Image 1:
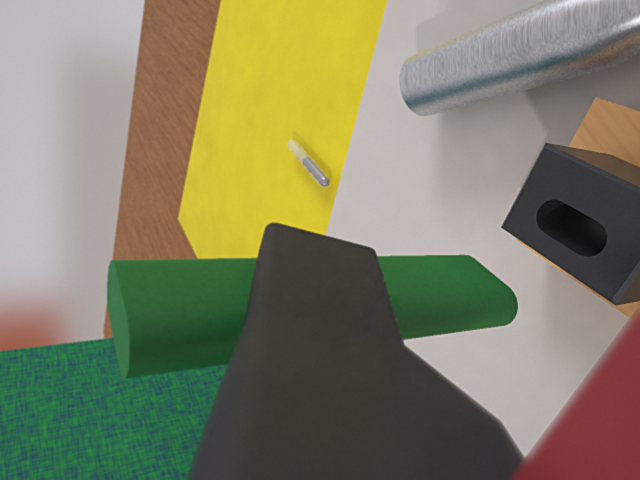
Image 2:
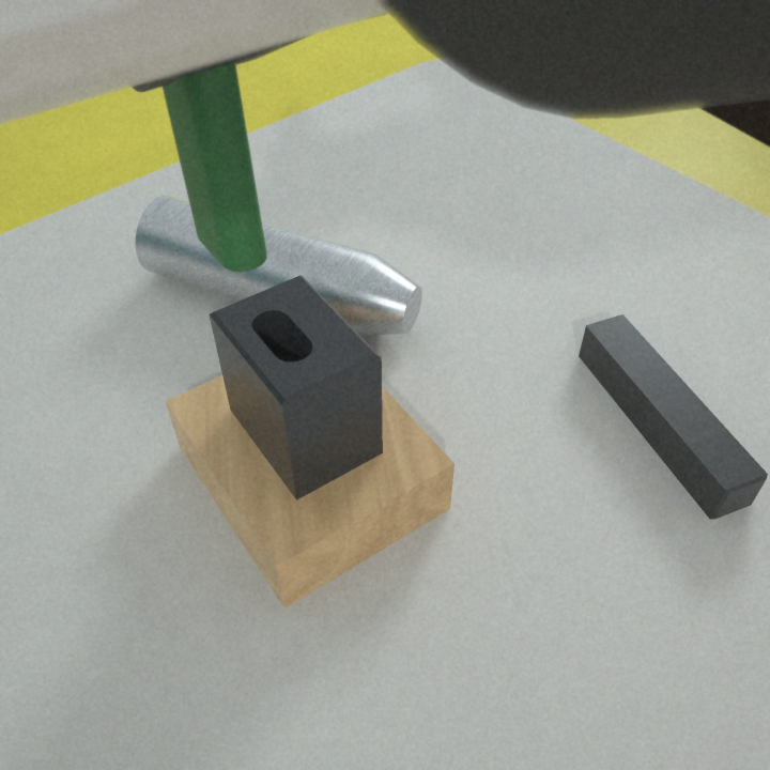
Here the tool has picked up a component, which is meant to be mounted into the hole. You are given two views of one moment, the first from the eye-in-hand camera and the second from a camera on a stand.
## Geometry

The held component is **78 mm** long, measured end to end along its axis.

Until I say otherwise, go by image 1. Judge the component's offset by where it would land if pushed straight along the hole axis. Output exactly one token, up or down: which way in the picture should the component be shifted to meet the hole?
up

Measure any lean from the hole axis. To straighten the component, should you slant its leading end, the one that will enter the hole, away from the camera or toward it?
away
